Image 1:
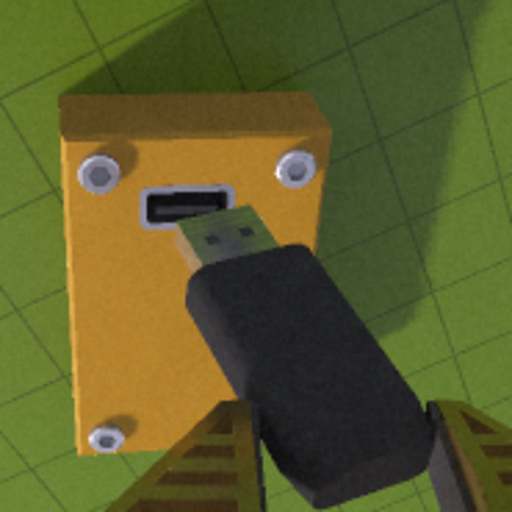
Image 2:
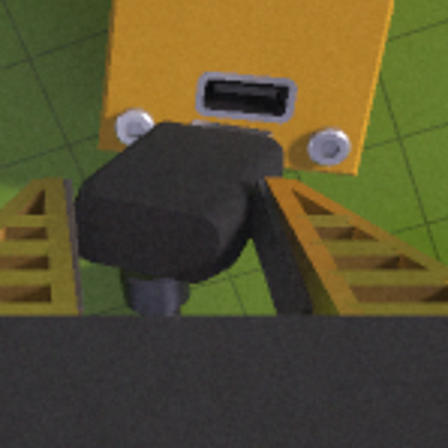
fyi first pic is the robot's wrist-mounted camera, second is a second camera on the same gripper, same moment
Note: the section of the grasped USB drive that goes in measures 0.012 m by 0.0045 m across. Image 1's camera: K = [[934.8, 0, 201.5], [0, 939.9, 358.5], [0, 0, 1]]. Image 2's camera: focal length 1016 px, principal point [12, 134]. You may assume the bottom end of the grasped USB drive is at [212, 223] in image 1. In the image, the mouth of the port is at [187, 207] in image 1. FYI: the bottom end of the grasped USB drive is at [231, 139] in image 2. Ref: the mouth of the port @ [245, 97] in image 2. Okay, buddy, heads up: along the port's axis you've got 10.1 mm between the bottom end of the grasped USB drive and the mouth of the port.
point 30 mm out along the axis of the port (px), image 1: [217, 316]
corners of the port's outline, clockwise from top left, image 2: [206, 77], [290, 85], [284, 116], [201, 108]
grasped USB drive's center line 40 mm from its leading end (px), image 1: [343, 426]
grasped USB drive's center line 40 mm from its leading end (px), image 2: [160, 217]
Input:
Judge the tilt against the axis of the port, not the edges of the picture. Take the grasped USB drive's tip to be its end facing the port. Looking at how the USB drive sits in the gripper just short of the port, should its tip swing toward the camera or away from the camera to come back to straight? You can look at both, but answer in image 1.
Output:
Its tip should swing 15° away from the camera.
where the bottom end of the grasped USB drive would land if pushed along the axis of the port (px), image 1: [202, 191]
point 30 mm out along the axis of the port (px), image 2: [259, 188]
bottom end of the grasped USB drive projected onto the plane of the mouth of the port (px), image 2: [228, 111]
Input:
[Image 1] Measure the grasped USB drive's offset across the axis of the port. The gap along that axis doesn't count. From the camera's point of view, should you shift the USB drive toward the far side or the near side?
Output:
The far side
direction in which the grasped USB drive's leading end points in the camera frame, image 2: [0.39, -0.22, 0.89]
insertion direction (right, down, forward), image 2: [0.14, -0.43, 0.89]
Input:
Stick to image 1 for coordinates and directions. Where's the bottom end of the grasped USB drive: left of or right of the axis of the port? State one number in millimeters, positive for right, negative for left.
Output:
3.0
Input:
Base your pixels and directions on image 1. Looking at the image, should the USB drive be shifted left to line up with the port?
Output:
Yes
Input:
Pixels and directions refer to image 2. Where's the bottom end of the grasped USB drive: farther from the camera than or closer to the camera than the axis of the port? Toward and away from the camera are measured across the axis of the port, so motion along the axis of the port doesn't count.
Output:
farther
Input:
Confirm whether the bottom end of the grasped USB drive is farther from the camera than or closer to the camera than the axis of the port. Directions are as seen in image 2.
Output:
farther
